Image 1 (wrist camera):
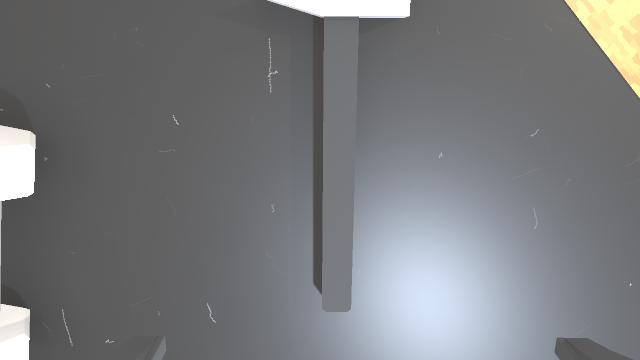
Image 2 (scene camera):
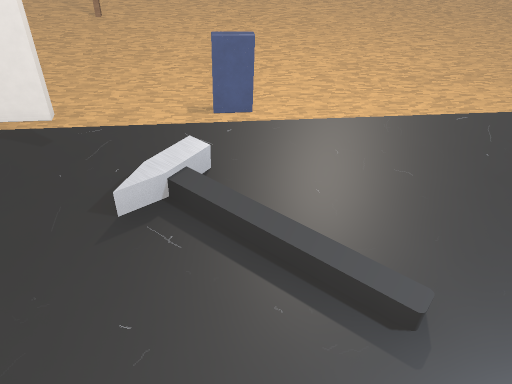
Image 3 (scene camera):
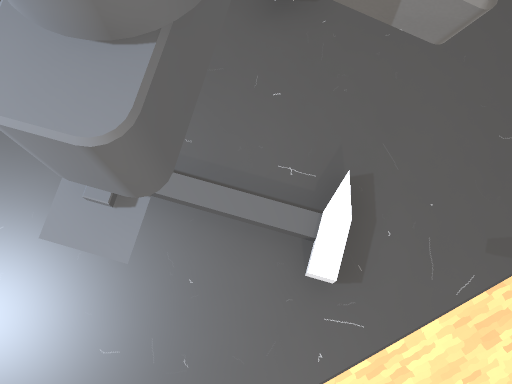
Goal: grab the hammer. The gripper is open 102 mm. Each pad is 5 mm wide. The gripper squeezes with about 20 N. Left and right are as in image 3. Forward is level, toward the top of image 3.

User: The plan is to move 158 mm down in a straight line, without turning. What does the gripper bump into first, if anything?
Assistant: Nothing
